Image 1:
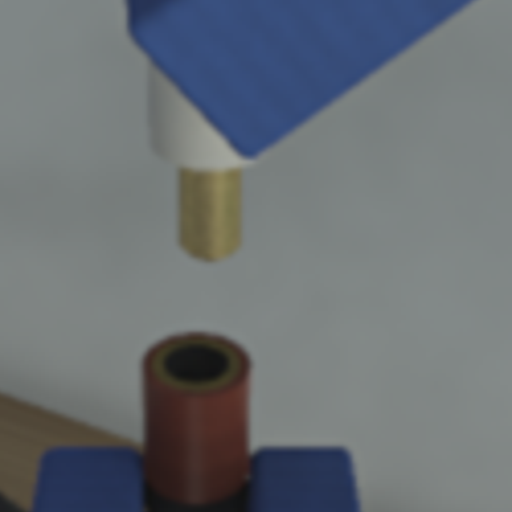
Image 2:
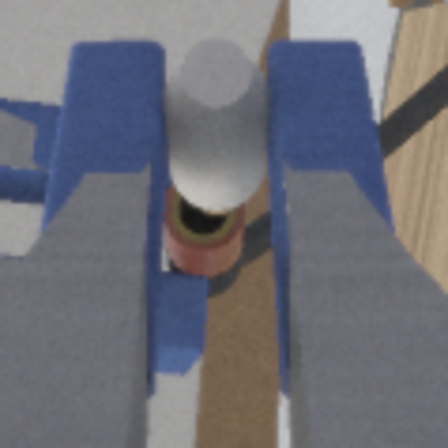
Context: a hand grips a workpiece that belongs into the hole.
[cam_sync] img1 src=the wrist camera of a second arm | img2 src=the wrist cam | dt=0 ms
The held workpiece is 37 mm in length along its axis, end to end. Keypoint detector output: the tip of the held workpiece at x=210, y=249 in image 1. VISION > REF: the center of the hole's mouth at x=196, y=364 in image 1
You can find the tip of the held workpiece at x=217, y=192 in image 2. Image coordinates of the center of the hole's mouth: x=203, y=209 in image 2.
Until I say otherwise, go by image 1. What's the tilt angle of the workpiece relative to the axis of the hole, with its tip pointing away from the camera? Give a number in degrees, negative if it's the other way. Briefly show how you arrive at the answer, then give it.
Tip at x=210, y=249
10 mm back along its center line: x=210, y=149
If it were straight, that would be at x=210, y=149
The difference has a component of 0.1 px closer to the camera
At about 5.78 px/mm, that's 0.1 / 5.78 = 0.0 mm
Its back end leans asin(0.0 / 10) = 0° that way
So: 0

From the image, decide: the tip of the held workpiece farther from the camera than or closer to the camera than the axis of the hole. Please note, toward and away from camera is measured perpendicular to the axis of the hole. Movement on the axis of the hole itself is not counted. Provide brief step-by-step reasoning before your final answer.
Image 1: tip at x=210, y=249, hole at x=196, y=364
Image 2: tip at x=217, y=192, hole at x=203, y=209
Let g be the gap along the axis, d the offset away from image 1's camera, and s the offset to the right in image 1
s ≈ 1.2 mm
In image 1 it looks 9.9 mm out along the axis: 0.81 g + 0.59 d = 9.9
In image 2 it looks 1.7 mm across the axis (right is positive): 0.99 d - 0.1 s = 1.7
Solving: g = 10.9 mm, d = 1.8 mm
So: Farther
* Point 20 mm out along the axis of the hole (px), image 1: x=196, y=170
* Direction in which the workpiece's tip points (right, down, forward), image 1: [-0.01, 0.86, 0.51]
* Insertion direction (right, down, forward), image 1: [-0.01, 0.86, 0.50]
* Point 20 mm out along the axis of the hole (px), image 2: x=201, y=156
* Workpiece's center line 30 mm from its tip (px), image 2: x=216, y=100
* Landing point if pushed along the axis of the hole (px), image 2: x=217, y=220
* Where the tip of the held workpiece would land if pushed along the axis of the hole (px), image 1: x=209, y=352
